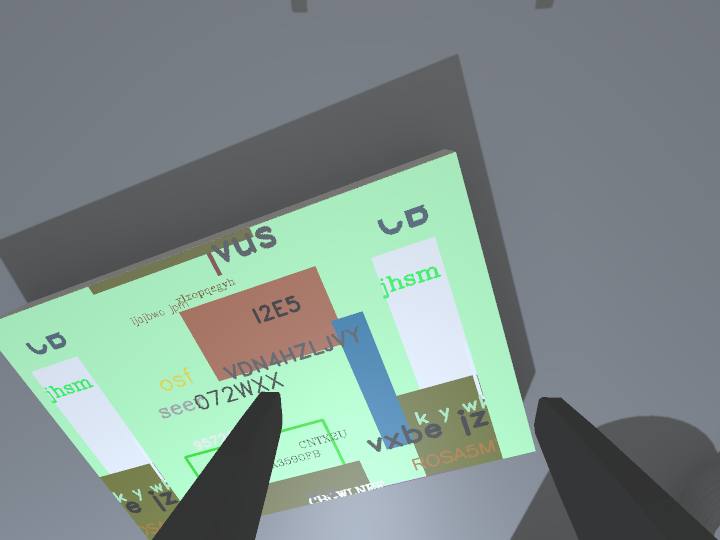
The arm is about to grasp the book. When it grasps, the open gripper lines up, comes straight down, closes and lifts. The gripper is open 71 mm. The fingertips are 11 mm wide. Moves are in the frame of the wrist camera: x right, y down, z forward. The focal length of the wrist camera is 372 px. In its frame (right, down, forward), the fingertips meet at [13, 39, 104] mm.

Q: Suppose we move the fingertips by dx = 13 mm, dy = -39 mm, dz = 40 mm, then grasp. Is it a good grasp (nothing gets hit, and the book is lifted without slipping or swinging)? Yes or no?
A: No

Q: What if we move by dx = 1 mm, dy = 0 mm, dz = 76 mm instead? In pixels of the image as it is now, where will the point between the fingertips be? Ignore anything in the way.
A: [390, 350]

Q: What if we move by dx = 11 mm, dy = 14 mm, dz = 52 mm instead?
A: [418, 396]
